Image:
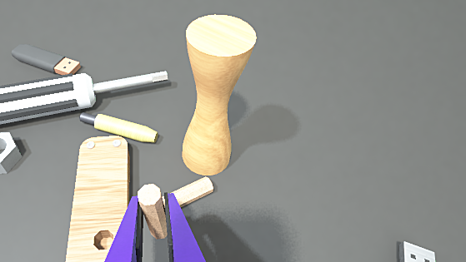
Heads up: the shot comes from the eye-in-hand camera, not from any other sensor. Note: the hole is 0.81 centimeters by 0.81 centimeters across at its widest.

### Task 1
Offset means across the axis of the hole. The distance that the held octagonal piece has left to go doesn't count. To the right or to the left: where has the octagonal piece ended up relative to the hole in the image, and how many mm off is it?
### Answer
To the right, 23.0 mm

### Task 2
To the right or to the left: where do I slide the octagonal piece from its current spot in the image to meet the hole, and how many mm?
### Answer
To the left, 23.0 mm

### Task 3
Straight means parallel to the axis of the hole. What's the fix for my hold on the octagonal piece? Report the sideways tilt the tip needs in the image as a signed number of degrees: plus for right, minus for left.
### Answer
-5°

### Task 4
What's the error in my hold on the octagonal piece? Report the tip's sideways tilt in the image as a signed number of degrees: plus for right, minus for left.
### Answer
5°
